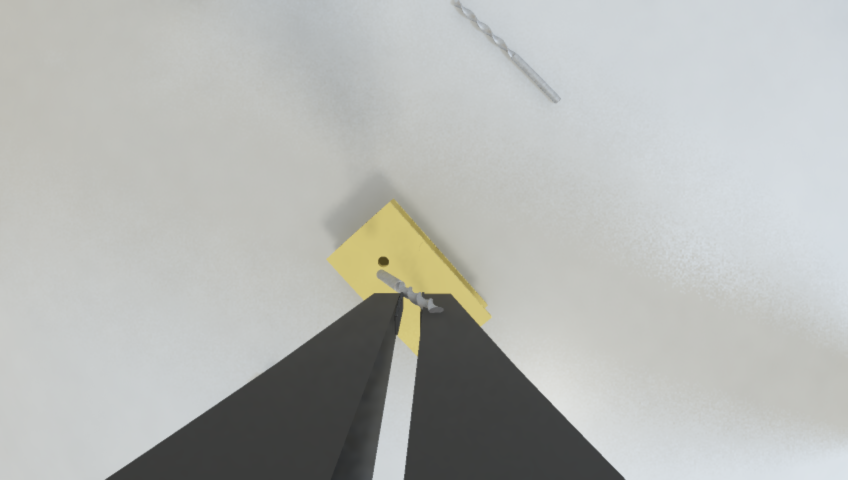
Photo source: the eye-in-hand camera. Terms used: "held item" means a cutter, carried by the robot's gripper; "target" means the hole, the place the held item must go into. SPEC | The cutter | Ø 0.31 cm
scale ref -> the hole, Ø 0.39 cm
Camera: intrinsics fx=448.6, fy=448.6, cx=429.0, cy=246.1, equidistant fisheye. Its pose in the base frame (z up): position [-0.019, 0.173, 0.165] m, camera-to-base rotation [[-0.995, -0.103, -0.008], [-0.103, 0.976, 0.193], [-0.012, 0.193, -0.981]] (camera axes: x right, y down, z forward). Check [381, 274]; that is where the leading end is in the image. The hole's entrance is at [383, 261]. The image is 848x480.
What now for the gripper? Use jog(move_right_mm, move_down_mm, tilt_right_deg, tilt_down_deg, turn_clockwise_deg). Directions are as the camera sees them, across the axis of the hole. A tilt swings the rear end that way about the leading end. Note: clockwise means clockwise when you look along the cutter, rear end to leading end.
jog(-1.0, -0.3, -19, 6, 0)
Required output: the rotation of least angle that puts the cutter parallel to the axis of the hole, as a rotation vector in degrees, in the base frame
[-8, 18, 0]
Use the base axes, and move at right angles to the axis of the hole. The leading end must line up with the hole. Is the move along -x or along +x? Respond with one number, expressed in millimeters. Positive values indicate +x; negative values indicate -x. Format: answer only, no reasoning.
1.1
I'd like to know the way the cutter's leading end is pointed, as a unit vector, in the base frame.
[0.31, 0.14, -0.94]
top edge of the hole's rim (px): [383, 256]
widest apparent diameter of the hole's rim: 11 px
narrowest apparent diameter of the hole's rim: 11 px
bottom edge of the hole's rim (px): [383, 267]
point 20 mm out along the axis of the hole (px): [376, 276]
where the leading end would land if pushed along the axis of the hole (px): [386, 262]
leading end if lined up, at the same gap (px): [377, 273]
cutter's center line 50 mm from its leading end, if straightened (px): [353, 336]
